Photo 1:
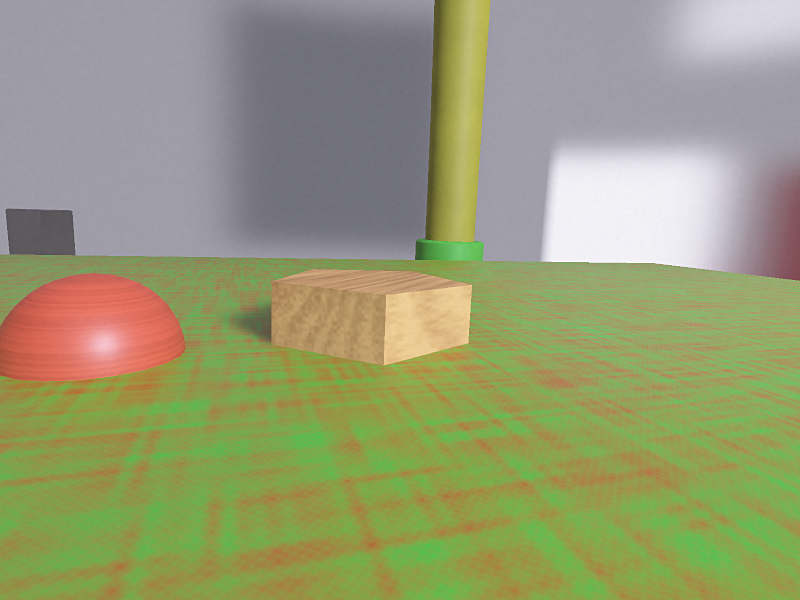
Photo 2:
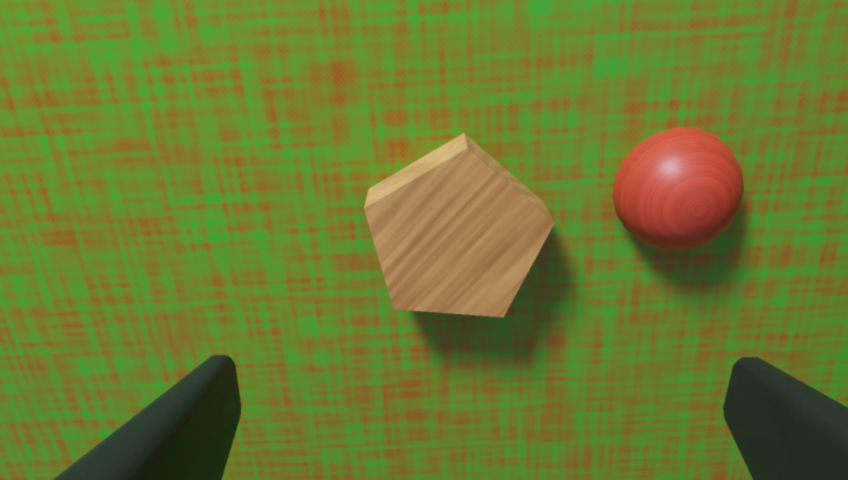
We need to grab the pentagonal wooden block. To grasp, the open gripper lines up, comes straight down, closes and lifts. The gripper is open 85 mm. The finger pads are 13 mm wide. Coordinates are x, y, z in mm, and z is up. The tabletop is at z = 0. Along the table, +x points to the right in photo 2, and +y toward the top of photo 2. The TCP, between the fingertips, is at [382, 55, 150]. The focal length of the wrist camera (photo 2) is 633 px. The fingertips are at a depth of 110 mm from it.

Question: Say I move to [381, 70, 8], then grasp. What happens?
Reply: A finger catches its edge, and pushes it aside.

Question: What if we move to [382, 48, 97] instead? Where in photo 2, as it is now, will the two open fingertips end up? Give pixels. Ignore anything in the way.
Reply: [298, 281] and [630, 282]
